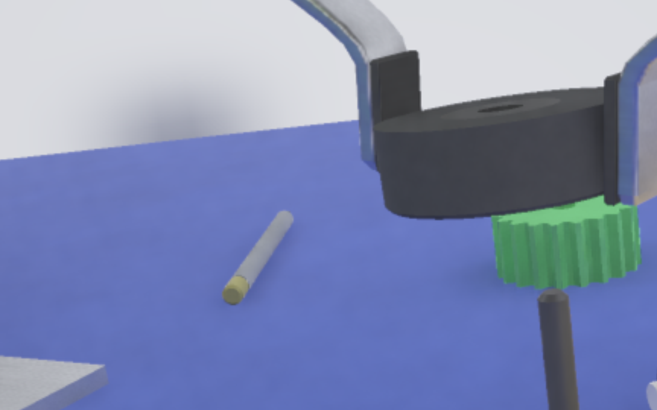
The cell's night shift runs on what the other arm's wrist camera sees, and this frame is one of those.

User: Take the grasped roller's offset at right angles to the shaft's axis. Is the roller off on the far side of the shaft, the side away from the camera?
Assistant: No
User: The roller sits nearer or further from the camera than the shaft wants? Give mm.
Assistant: Nearer, 7.7 mm.
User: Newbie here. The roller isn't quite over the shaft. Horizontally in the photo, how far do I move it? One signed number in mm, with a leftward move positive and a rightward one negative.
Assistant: -5.1 mm
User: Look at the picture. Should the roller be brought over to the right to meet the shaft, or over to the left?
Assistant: right
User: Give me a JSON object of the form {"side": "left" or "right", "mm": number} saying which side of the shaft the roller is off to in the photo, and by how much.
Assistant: {"side": "left", "mm": 5.1}
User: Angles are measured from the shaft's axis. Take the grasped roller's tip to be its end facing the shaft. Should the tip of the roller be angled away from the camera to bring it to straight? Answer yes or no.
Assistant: yes
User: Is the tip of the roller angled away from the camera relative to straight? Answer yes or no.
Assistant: no
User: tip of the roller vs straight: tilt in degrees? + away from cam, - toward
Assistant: -3°
